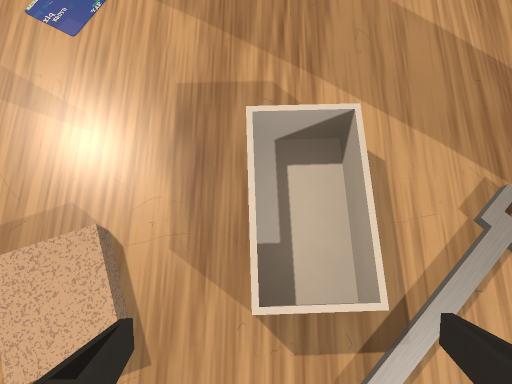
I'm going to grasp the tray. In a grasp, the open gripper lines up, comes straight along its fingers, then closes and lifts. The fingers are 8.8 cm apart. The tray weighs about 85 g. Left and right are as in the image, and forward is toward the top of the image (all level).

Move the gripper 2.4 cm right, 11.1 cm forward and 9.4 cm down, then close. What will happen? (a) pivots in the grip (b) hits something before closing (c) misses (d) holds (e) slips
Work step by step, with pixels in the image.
Open fingertips: [237, 132] and [374, 131]
Their height above the table: 4.3 cm
Way in: clear.
The fingers overlap it by 0.5 cm from their tips.
Width at the pads: 7.4 cm
Once gripped, the pads press on it head-on.
Weight: about 85 g
Center of mass: [304, 210]
The pads can hold that.
Answer: d

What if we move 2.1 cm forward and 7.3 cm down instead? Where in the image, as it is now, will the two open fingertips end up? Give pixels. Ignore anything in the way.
[185, 275] and [359, 273]

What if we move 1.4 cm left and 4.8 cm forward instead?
[104, 175] and [373, 173]

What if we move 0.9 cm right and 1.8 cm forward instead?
[168, 269] and [458, 265]

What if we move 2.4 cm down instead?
[155, 327] and [405, 323]

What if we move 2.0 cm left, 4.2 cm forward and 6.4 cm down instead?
[142, 230] and [320, 228]

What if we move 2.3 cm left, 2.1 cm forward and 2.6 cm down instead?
[100, 266] and [335, 263]
